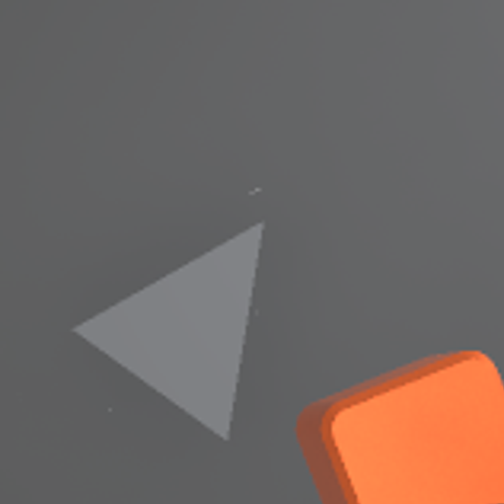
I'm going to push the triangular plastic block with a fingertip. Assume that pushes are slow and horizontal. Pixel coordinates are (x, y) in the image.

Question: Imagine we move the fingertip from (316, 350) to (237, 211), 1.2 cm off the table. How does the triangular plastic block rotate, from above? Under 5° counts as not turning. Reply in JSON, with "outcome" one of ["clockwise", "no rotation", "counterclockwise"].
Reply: {"outcome": "counterclockwise"}
